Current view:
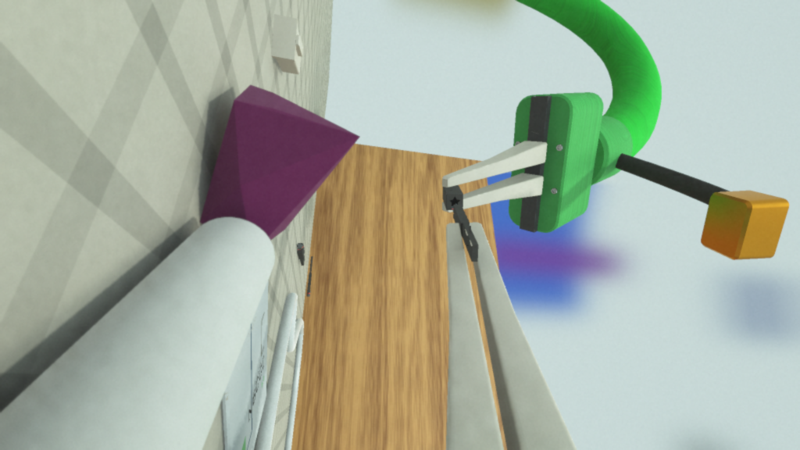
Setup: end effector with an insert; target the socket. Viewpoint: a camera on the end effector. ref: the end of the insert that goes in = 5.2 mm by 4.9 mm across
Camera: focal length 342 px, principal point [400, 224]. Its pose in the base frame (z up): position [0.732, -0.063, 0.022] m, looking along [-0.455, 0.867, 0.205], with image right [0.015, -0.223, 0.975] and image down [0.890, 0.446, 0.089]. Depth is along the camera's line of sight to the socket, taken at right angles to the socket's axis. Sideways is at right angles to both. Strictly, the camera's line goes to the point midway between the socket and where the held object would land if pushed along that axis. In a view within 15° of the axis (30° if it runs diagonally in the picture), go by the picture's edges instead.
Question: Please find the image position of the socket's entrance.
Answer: [454, 202]
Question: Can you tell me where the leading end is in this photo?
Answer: [455, 207]
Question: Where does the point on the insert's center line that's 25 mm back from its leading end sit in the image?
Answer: [462, 222]
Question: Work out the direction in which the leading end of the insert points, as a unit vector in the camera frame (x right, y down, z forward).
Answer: [0.02, -0.35, 0.94]
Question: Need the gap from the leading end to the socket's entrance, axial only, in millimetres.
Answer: 5 mm
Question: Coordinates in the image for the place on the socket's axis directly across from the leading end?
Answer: [455, 204]
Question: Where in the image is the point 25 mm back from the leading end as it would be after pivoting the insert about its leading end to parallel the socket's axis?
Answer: [462, 222]
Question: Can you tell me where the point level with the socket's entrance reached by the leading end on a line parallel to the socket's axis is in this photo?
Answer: [454, 205]
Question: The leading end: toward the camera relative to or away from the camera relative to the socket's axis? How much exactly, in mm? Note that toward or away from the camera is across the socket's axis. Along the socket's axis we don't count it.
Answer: Away, 2 mm
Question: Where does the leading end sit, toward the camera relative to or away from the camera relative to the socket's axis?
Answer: Away
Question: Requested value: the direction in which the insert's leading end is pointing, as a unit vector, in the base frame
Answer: [-0.74, 0.65, 0.18]
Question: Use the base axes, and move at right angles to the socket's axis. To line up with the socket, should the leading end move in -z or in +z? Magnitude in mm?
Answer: 0 mm
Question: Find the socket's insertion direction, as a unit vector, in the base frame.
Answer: [-0.74, 0.65, 0.18]
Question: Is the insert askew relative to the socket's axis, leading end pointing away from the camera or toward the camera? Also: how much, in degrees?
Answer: 0 degrees
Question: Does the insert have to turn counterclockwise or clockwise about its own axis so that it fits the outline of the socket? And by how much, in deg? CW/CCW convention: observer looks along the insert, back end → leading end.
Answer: Unclear from this view: somewhere between 19 degrees clockwise and 9 degrees counterclockwise. I'd look again from closer, or from another side.
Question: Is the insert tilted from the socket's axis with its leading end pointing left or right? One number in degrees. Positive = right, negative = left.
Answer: 0
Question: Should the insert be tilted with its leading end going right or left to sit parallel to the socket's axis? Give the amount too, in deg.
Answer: 0 degrees
